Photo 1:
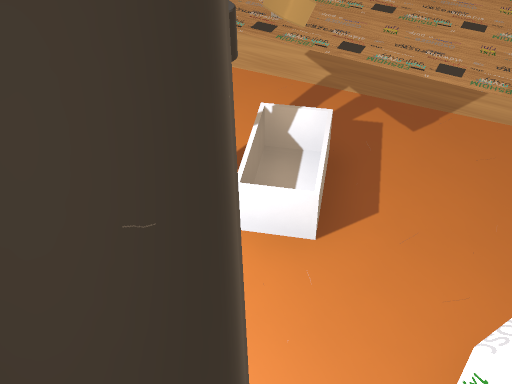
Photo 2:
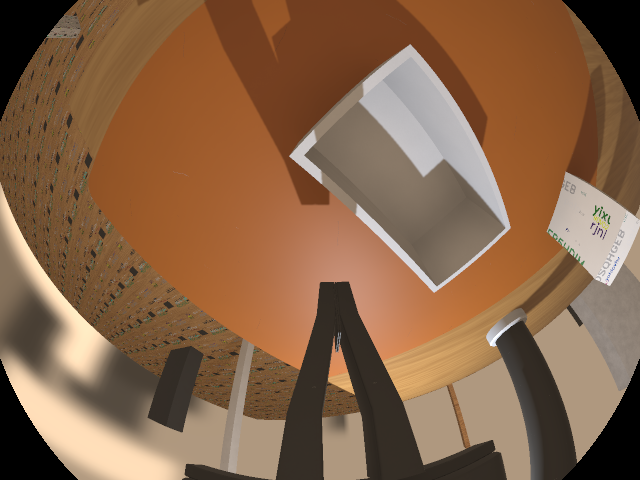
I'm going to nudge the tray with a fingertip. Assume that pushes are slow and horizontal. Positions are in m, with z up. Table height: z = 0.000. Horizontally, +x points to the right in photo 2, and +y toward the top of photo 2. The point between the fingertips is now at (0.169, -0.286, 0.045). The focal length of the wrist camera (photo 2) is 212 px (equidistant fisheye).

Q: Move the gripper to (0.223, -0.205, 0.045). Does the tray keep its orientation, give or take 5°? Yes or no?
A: Yes

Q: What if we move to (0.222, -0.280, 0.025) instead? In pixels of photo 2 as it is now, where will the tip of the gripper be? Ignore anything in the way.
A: (407, 263)

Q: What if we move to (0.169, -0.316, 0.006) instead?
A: (329, 284)

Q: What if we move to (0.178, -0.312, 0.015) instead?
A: (341, 288)

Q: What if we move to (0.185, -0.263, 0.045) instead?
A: (364, 264)

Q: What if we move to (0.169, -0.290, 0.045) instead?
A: (333, 298)
